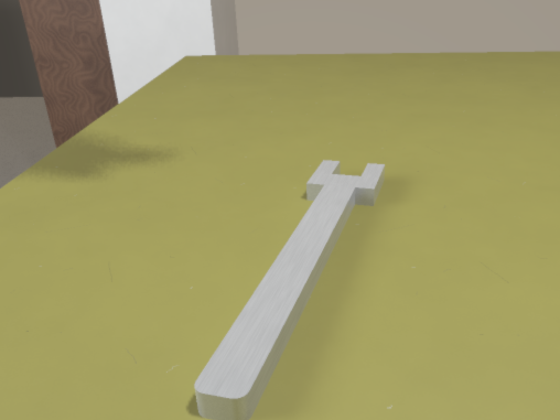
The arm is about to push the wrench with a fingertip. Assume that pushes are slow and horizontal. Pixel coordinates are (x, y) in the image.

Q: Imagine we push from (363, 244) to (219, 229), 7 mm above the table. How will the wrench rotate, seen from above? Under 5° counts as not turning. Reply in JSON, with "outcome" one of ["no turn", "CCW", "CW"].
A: {"outcome": "CW"}
